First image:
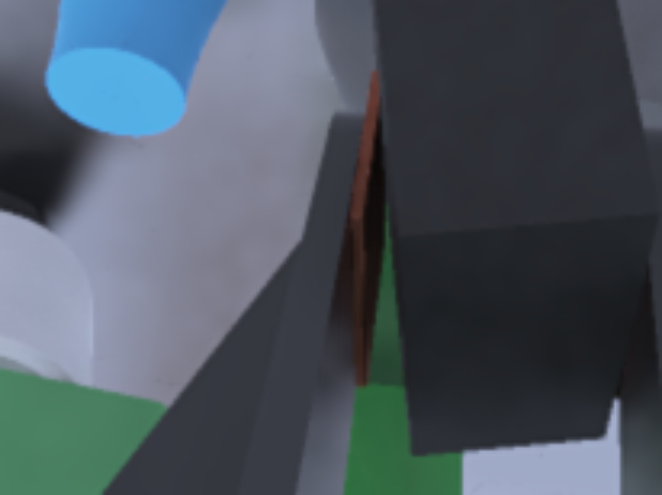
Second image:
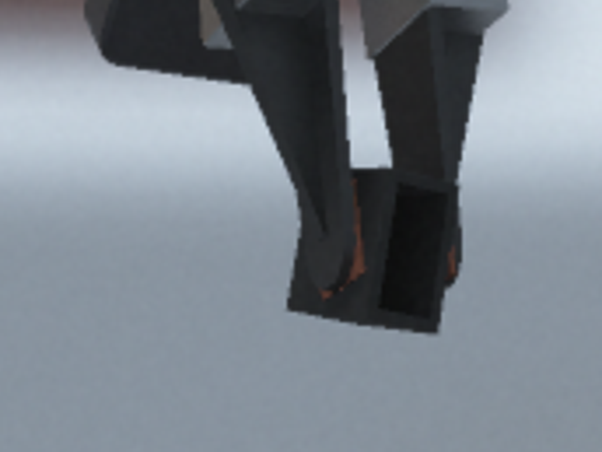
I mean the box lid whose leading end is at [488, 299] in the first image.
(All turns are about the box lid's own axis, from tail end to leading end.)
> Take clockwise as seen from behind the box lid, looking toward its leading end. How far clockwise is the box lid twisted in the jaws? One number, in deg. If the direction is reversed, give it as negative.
-9
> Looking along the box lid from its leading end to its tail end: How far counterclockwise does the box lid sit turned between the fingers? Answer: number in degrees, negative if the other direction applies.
-9
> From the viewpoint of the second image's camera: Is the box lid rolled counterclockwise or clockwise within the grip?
Clockwise
